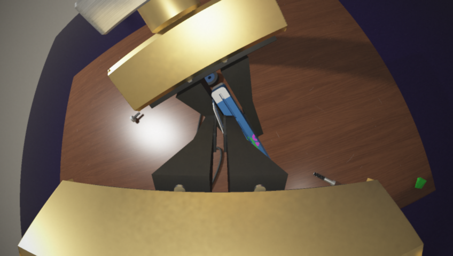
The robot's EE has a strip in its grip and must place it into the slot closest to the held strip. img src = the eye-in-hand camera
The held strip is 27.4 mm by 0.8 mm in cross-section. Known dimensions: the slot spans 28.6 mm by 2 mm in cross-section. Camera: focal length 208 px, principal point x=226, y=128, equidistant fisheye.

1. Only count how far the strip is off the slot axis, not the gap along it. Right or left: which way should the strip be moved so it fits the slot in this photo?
right
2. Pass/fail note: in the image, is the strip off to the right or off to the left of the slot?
Off to the left
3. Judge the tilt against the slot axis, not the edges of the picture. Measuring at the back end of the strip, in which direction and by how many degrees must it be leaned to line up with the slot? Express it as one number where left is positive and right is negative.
+4°
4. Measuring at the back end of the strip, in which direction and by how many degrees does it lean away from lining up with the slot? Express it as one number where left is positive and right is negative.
-4°
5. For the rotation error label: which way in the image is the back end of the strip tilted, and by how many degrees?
Right, 4°
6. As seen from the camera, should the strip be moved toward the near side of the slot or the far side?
near
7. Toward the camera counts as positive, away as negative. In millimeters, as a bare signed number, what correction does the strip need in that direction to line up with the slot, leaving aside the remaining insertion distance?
2.5
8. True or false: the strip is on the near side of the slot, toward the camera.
False
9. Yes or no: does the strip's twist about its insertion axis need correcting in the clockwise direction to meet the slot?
No
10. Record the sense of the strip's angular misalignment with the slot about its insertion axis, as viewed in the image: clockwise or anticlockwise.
clockwise
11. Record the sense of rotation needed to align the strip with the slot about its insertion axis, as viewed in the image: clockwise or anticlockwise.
anticlockwise
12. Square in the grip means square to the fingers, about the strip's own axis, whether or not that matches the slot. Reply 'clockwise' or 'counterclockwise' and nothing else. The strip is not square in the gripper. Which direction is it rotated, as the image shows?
counterclockwise
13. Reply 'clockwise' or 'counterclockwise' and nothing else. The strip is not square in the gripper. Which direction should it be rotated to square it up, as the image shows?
clockwise
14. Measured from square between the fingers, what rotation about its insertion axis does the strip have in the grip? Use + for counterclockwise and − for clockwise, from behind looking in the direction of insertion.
20°
